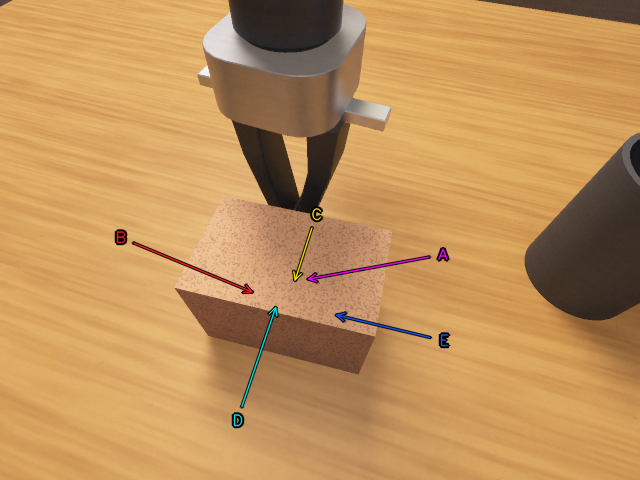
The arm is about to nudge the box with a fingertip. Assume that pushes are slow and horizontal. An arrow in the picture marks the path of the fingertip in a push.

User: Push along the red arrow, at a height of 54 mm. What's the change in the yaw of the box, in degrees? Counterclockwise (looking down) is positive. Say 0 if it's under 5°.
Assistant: 11
